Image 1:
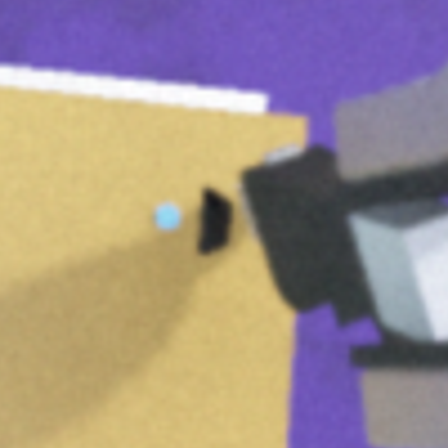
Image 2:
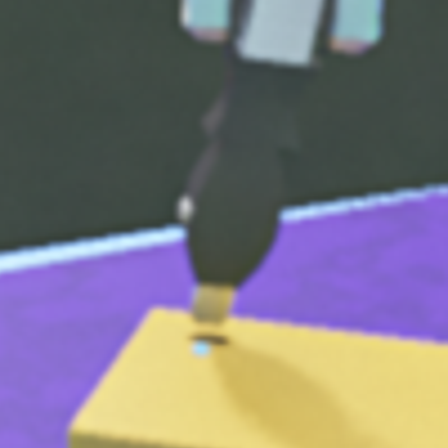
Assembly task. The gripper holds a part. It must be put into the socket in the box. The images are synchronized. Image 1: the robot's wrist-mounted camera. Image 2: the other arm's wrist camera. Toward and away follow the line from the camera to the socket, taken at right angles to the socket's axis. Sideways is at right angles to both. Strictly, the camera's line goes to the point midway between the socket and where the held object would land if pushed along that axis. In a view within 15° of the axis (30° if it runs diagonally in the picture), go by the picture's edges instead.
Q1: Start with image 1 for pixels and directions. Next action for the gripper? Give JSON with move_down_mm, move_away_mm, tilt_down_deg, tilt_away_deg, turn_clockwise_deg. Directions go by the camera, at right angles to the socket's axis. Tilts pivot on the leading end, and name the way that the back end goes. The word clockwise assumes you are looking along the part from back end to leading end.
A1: {"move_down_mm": -0.1, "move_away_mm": -3.1, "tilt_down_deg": -10, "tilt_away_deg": 5, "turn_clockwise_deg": 25}
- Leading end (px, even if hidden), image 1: (252, 209)
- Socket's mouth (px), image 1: (215, 222)
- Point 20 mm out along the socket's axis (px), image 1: (286, 195)
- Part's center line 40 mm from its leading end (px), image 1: (408, 262)
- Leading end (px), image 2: (205, 321)
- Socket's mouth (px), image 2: (209, 338)
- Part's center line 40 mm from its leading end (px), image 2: (275, 33)
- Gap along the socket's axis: 1 mm
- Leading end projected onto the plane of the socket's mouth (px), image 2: (205, 329)
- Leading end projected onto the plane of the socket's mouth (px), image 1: (249, 210)
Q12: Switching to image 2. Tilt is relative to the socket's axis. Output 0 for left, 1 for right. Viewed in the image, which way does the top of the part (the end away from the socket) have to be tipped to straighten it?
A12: 0
